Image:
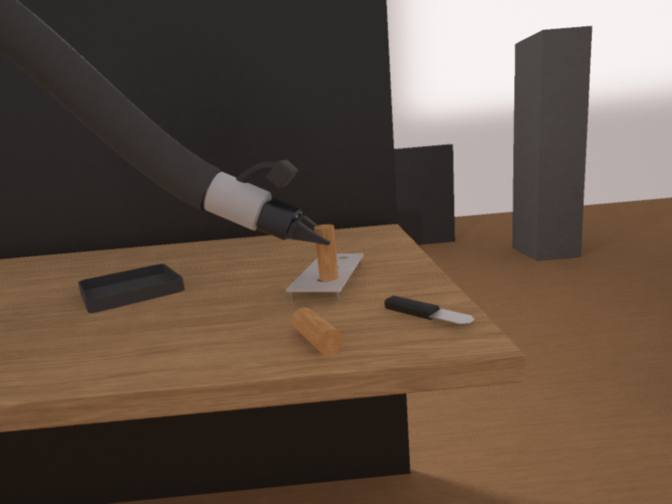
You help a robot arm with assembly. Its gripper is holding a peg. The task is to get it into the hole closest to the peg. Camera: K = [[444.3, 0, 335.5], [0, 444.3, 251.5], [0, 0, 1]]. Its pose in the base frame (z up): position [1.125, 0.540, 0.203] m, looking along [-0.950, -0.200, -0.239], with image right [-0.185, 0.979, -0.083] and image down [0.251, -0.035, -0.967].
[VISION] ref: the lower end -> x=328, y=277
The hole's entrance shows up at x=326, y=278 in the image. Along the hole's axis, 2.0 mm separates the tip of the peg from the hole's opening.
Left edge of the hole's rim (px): x=316, y=279
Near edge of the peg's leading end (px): x=329, y=281
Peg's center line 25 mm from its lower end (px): x=327, y=260
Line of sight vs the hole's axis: 73 degrees
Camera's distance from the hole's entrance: 62.3 cm
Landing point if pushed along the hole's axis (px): x=329, y=279

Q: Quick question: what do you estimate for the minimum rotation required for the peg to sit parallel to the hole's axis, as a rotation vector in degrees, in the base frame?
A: [0, -3, 0]

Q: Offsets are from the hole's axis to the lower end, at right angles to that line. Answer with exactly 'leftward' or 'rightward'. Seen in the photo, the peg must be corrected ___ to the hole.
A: leftward

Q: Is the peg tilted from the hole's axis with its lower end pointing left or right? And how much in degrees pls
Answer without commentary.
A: 0 degrees

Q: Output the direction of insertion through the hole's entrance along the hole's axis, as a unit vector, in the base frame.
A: [0.00, 0.00, -1.00]

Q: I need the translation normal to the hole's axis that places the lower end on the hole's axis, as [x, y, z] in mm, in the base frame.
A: [-4.1, -4.8, 0.0]

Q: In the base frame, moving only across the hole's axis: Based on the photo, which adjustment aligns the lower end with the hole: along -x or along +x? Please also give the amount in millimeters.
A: Can't tell exactly from this view: probably between 16.0 mm -x and 0.0 mm. I'd look again from closer, or from another side.

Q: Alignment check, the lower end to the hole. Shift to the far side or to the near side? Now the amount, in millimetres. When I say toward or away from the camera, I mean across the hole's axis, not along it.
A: Can't tell exactly from this view: probably between 2.0 mm to the near side and 18.0 mm to the far side. A closer look or another angle would help.

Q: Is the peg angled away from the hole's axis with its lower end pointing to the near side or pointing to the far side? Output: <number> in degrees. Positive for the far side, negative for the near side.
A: 3
